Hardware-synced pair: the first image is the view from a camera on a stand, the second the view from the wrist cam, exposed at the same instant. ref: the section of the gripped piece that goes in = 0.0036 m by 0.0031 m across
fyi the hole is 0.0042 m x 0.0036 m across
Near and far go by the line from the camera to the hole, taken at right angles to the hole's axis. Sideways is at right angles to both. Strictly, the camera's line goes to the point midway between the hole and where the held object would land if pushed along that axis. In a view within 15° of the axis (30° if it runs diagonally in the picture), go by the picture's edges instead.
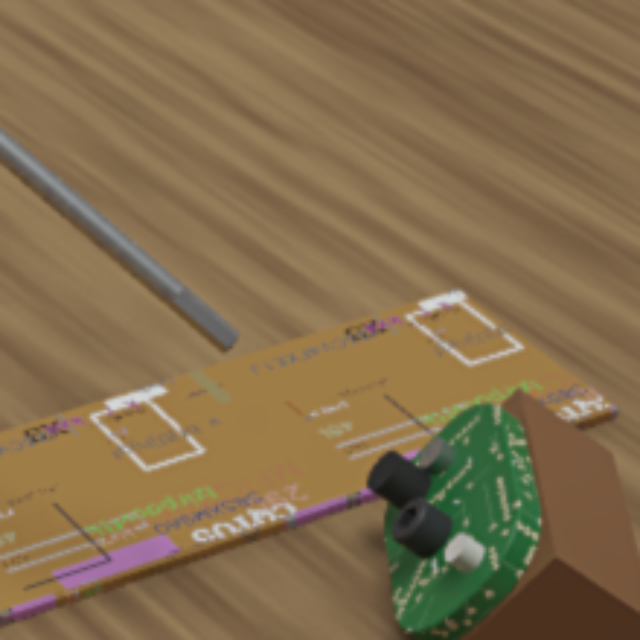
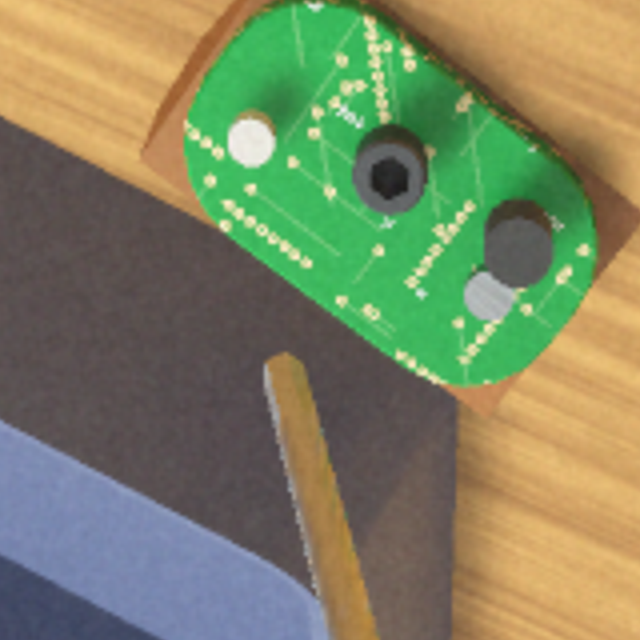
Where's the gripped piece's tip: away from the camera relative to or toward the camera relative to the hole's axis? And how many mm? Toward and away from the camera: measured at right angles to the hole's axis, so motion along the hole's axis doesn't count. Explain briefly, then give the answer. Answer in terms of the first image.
The first image: tip at [232, 344], hole at [406, 518]
The second image: tip at [282, 370], hole at [389, 178]
Let g be the gap along the axis, d the offset away from the first image's camera, and s the offset downward in the first image
s ≈ -6.4 mm
In the first image it looks 32.1 mm out along the axis: 0.9 g + 0.43 d = 32.1
In the second image it looks -7.3 mm across the axis (right is positive): 0.99 d + 0.11 s = -7.3
Solving: g = 38.8 mm, d = -6.7 mm
Answer: toward, 6.7 mm
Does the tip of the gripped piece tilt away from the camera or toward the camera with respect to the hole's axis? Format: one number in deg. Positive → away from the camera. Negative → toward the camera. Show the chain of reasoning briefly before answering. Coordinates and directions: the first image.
If it were straight, the gripped piece would be seen about 69° from end-on
It's seen about 82° from end-on
Its back end leans 82 - 69 = 13° away from the camera, so its tip points toward the camera
Answer: -13
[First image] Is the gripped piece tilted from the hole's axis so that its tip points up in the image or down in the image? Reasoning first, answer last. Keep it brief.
Tip at [232, 344]
30 mm back along its center line: [61, 197]
If it were straight, that would be at [53, 222]
The difference has a component of 26.1 px up in the image
At about 7.76 px/mm, that's 26.1 / 7.76 = 3.4 mm
Its back end leans asin(3.4 / 30) = 7° that way, so its tip points down in the image
Answer: down
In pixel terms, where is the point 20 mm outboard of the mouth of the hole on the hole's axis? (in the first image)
[296, 445]
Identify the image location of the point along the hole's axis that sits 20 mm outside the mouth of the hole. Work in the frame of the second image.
[382, 244]
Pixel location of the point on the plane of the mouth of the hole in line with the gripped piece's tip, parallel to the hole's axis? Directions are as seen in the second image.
[307, 228]
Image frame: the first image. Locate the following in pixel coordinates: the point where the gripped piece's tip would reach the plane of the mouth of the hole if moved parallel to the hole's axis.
[450, 491]
